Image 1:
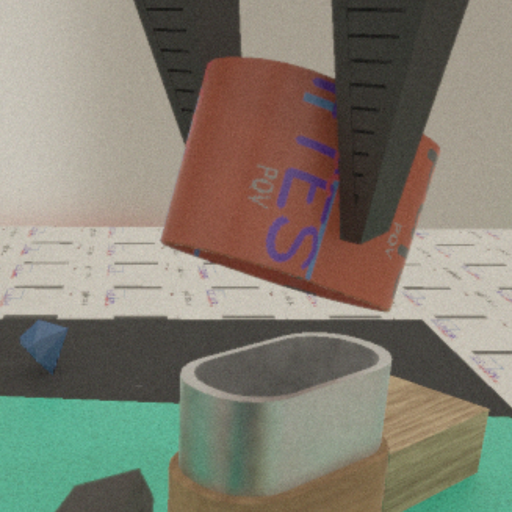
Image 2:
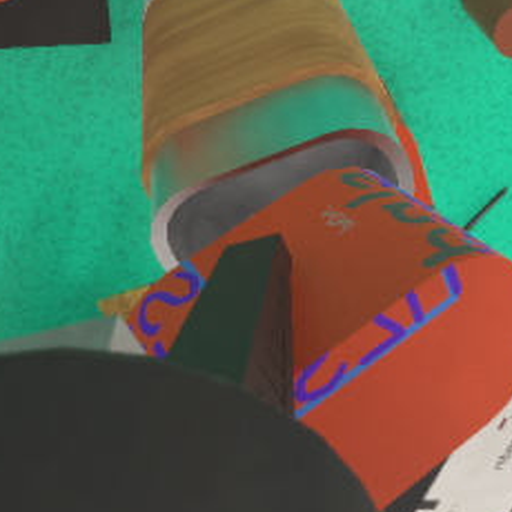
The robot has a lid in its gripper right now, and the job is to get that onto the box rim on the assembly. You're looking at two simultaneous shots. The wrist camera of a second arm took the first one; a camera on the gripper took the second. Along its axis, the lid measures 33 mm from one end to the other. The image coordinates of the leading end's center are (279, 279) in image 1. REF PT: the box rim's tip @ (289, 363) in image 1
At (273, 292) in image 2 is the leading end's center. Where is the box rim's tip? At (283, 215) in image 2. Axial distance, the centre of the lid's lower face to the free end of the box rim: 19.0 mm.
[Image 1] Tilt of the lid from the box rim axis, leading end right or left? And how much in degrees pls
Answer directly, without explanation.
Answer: Left, 12.3°

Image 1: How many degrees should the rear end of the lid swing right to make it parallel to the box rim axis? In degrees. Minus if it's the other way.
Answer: -12.3

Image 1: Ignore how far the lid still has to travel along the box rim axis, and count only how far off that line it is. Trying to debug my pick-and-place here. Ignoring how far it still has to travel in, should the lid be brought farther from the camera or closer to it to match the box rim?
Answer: Farther

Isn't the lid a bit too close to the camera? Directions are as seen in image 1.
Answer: Yes

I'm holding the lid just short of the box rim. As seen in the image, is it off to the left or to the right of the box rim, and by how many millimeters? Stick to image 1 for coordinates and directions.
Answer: To the left, 3.4 mm

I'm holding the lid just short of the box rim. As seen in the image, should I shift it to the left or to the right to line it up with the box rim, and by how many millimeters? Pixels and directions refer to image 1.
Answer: To the right, 3.4 mm

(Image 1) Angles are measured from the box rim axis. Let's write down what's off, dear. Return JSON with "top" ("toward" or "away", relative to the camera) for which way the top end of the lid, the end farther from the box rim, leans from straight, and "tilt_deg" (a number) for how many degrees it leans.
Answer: {"top": "away", "tilt_deg": 18.1}

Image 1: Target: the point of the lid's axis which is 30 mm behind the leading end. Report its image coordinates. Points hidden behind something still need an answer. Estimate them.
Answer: (322, 129)

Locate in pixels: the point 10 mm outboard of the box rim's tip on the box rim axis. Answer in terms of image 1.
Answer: (292, 318)

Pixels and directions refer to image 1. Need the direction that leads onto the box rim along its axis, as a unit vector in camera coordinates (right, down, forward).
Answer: [-0.02, 0.90, 0.43]

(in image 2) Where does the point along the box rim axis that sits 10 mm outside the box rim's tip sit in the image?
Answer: (291, 249)

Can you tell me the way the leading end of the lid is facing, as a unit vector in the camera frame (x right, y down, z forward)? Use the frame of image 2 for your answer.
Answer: [-0.45, -0.34, 0.83]

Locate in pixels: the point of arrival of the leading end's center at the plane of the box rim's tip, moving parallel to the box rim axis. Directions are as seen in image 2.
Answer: (260, 222)

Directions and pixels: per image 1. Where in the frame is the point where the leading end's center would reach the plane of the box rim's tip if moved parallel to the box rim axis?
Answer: (272, 368)

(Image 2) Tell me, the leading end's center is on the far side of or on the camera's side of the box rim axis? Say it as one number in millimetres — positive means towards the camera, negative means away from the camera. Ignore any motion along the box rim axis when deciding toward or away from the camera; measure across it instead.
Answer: -0.7
